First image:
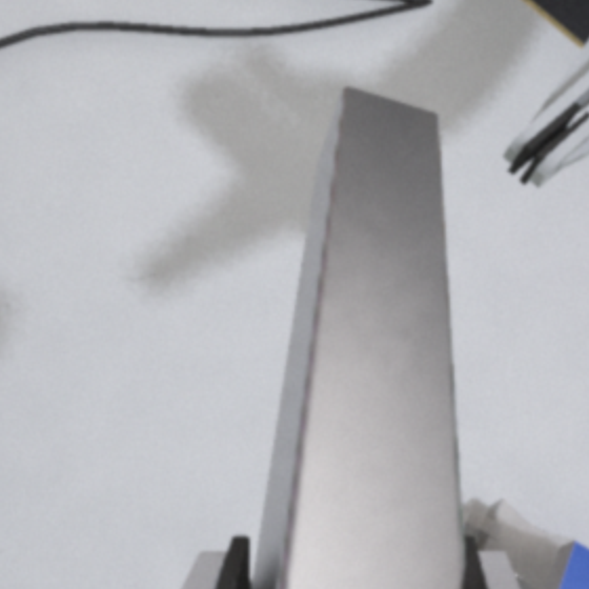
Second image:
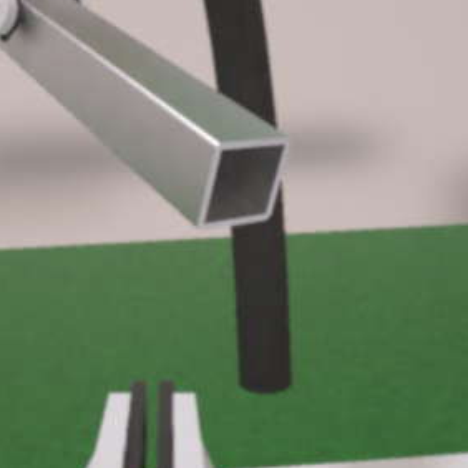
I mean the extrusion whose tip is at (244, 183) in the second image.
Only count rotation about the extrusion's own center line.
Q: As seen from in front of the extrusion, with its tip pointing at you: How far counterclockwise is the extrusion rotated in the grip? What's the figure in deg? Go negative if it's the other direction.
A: 18

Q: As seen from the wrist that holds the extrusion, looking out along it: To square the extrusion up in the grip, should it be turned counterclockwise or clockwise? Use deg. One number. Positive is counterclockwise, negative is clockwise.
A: 18

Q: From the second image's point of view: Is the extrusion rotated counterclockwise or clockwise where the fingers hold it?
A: counterclockwise
